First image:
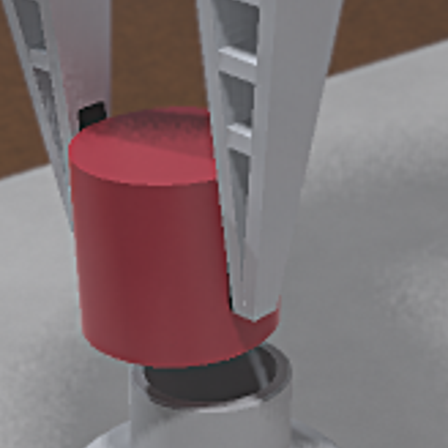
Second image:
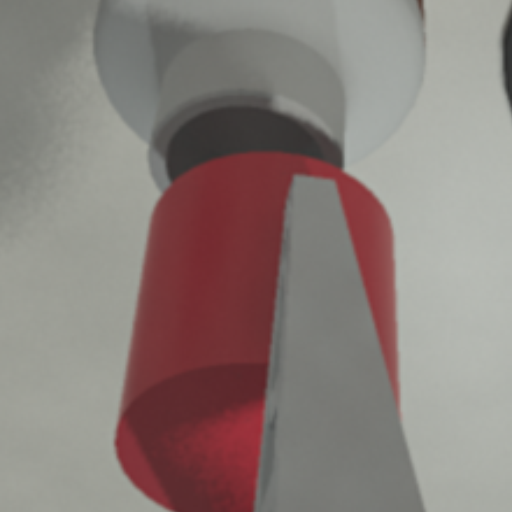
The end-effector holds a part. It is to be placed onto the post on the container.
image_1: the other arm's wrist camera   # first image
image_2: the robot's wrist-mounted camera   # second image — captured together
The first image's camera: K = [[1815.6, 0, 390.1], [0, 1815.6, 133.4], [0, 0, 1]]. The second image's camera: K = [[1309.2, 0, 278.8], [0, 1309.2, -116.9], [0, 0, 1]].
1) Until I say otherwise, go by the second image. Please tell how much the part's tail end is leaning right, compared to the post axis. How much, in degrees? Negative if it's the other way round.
1
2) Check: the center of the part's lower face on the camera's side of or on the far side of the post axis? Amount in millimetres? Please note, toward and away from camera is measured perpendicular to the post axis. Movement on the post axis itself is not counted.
far side, 2.1 mm
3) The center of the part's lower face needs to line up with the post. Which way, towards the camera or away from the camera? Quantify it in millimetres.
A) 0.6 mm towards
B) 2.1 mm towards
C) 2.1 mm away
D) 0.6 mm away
B
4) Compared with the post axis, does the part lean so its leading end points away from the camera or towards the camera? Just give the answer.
towards
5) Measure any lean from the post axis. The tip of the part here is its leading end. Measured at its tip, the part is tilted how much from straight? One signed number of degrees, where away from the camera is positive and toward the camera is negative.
-2°
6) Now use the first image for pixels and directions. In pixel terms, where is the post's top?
(210, 368)
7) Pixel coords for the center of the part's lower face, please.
(181, 319)
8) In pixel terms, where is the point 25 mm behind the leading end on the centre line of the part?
(172, 159)
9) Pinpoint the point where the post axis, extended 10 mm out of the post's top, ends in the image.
(210, 307)
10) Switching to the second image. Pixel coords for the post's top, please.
(245, 167)
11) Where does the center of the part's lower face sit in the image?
(271, 238)
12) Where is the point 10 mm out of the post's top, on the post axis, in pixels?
(237, 228)
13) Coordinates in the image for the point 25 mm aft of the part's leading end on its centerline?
(259, 432)
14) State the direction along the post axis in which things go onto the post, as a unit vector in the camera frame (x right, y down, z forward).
[0.06, -0.52, 0.85]
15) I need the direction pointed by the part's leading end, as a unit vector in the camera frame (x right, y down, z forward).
[0.04, -0.55, 0.83]
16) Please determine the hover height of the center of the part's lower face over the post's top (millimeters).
8.9 mm
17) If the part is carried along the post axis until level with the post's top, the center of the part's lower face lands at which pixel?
(276, 183)
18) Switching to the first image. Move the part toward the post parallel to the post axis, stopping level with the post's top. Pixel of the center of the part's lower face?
(181, 373)
